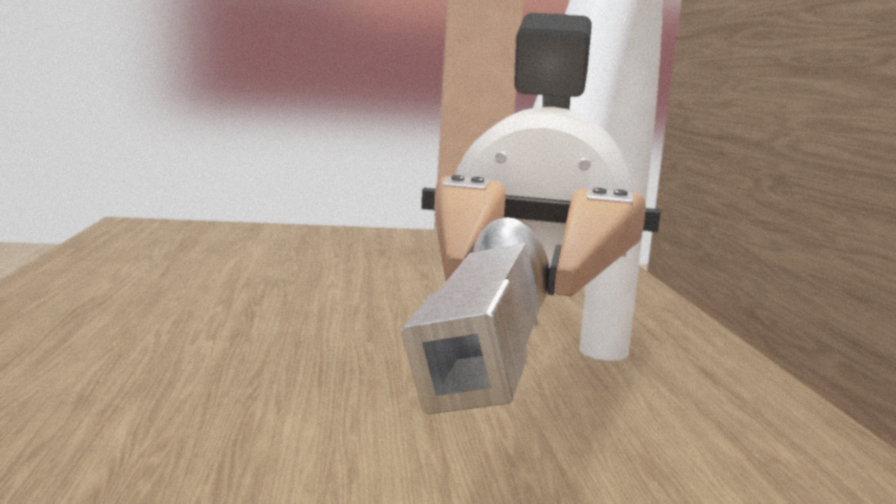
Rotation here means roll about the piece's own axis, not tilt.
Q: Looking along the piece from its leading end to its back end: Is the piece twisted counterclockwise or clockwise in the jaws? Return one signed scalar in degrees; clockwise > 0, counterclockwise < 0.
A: -18

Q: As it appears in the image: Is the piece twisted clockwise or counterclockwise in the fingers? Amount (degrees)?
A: 18° counterclockwise
